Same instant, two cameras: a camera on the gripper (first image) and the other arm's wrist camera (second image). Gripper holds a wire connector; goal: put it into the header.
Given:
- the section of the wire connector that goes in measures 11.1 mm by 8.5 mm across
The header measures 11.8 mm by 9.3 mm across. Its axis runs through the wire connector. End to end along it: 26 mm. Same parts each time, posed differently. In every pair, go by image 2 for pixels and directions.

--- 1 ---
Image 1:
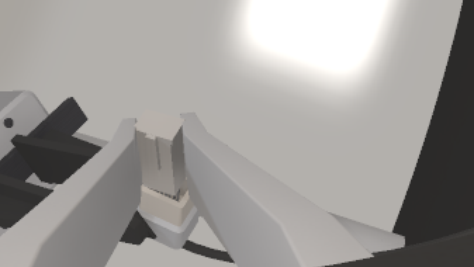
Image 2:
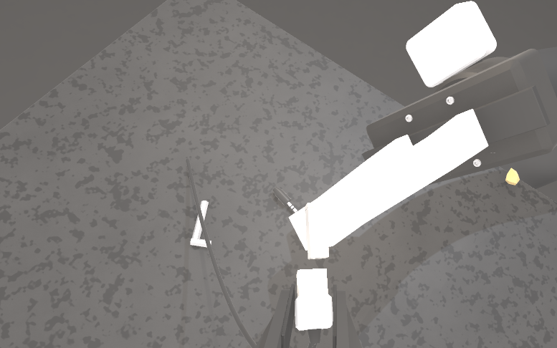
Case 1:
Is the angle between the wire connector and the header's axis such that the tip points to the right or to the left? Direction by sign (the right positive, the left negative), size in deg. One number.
0
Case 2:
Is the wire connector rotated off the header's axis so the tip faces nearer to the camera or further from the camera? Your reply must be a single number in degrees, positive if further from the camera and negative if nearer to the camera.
+7
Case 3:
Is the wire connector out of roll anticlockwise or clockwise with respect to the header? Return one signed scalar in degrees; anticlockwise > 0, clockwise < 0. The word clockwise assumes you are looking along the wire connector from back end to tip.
+3
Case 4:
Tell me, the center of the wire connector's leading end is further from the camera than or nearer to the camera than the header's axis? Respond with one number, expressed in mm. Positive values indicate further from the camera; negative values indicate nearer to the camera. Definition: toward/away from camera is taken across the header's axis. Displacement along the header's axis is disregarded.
+0.3
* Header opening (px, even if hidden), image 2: [311, 271]

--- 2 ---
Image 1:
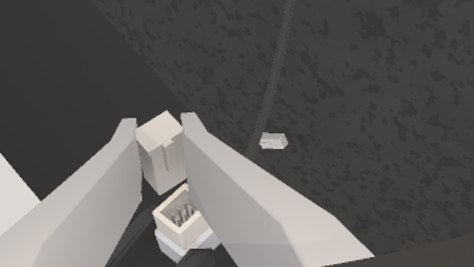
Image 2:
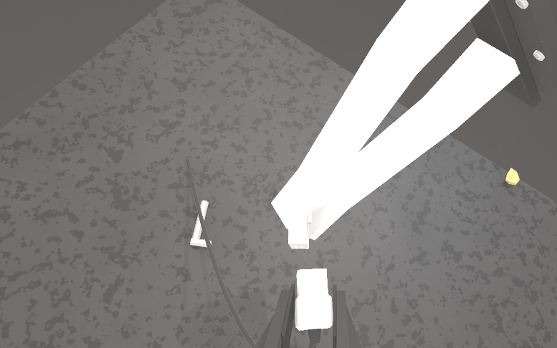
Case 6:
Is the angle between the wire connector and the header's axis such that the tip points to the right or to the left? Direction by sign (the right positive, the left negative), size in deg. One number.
-5
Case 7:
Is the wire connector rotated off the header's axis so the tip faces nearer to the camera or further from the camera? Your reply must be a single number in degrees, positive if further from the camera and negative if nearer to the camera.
0
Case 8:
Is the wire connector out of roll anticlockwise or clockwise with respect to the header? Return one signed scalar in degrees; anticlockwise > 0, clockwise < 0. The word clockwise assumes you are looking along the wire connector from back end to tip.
-10
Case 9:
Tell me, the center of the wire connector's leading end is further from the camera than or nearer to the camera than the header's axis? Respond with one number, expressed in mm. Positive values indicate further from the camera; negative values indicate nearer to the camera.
+0.3
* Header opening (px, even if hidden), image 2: [311, 271]

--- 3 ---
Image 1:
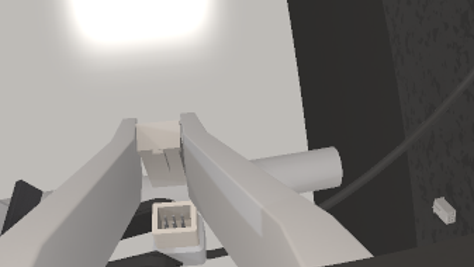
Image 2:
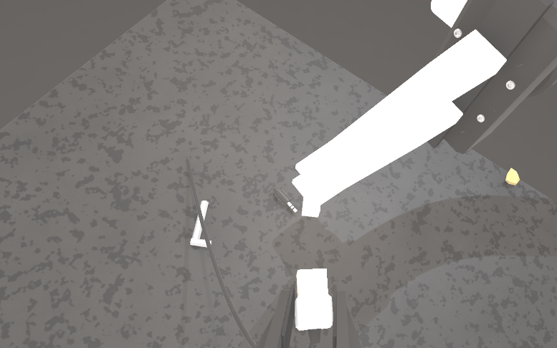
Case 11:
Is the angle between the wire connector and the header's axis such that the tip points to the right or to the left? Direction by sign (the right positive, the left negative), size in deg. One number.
-9
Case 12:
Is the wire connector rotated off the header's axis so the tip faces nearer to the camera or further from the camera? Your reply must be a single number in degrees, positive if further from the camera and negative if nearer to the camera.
0
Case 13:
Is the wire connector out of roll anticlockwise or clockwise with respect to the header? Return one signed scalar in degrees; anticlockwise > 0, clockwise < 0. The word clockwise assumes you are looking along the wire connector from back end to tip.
0
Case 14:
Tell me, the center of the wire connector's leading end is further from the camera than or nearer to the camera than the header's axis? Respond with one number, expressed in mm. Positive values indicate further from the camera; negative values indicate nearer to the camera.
+2.4
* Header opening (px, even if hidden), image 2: [311, 271]
